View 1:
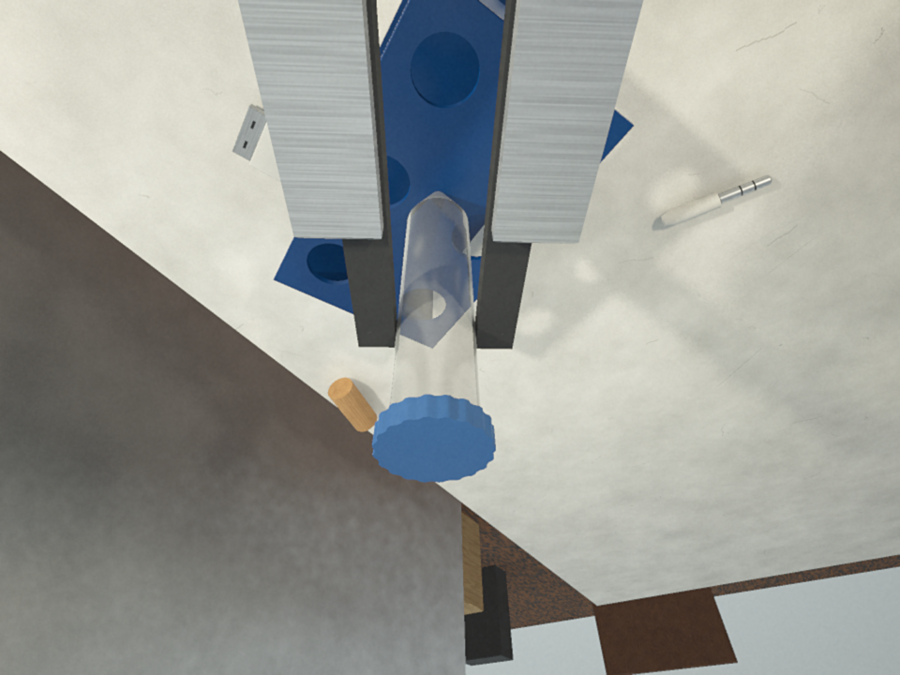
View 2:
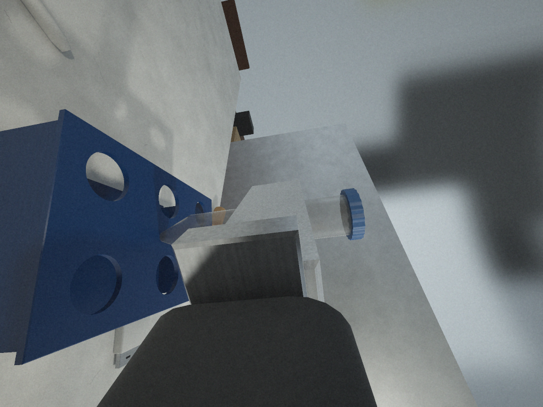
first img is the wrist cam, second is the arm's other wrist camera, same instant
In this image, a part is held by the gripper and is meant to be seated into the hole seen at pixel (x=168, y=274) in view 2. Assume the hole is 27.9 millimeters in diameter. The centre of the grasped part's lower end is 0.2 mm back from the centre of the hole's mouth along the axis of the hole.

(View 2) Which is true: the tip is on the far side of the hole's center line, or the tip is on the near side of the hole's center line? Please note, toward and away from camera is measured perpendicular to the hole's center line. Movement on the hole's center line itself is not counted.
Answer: near side
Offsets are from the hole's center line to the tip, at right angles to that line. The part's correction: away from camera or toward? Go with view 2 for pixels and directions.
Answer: Away from the camera.
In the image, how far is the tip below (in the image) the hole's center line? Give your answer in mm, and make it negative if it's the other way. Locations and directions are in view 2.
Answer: -27.4
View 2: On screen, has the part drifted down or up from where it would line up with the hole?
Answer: Up
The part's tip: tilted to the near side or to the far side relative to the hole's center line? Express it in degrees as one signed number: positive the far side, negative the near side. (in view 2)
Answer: 0
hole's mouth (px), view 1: (380, 182)
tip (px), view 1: (438, 197)
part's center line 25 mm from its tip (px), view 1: (437, 226)
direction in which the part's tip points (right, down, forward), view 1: [-0.01, -0.71, 0.70]
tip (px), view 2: (162, 237)
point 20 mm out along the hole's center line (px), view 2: (193, 271)
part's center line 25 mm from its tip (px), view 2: (194, 233)
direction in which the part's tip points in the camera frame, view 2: [-0.99, 0.13, 0.11]
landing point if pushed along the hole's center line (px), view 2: (162, 237)
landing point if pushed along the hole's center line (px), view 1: (438, 197)
